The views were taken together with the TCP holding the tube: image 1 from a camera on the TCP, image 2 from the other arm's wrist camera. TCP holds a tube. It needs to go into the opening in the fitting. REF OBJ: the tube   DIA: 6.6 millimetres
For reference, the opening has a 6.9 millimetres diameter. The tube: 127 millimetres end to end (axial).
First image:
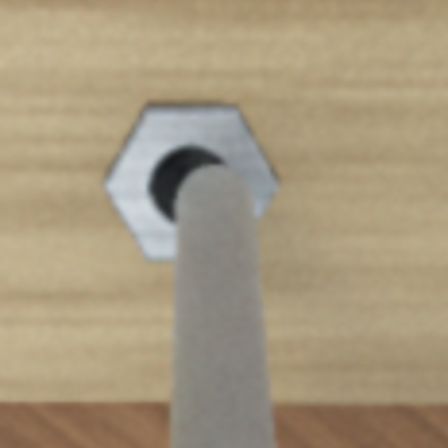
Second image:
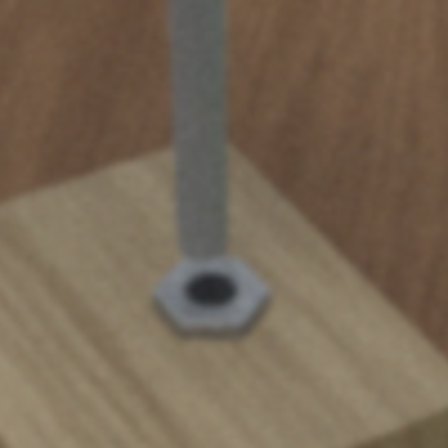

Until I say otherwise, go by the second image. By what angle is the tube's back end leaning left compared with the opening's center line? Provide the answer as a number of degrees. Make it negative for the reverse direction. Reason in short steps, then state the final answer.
Tip at (202, 245)
30 mm back along its center line: (197, 43)
If it were straight, that would be at (197, 43)
The difference has a component of 0.0 px left
At about 8.6 px/mm, that's 0.0 / 8.6 = 0.0 mm
Its back end leans asin(0.0 / 30) = 0° that way
So: 0
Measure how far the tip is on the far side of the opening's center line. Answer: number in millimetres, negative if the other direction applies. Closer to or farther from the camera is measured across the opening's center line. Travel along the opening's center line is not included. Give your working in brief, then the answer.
The second image: tip at (202, 245), opening at (211, 288)
The first image: tip at (215, 203), opening at (191, 187)
Let g be the gap along the axis, d the offset away from the second image's camera, and s the offset to the right in the second image
s ≈ -1.0 mm
In the second image it looks 5.5 mm out along the axis: 0.77 g + 0.63 d = 5.5
In the first image it looks 2.1 mm across the axis (right is positive): 0.88 d - 0.48 s = 2.1
Solving: g = 5.6 mm, d = 1.8 mm
So: +1.8
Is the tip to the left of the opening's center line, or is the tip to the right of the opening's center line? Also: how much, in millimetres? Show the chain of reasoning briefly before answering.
Tip at (202, 245), opening at (211, 288)
Gap along the axis ≈ 5.6 mm
Pushed straight in, it lands at (203, 279)
Its miss has a component of 7.8 px left
Scale that way ≈ 7.85 px/mm
Offset = 7.8 / 7.85 = 1.0 mm
So: 1.0 mm left
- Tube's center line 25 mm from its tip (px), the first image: (217, 283)
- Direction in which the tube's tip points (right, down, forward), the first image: [-0.01, -0.43, 0.90]
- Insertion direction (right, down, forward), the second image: [-0.08, 0.72, 0.69]
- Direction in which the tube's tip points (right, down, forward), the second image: [-0.08, 0.72, 0.69]
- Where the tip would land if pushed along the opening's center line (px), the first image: (215, 188)
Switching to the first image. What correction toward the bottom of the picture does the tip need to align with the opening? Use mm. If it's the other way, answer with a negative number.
0.0
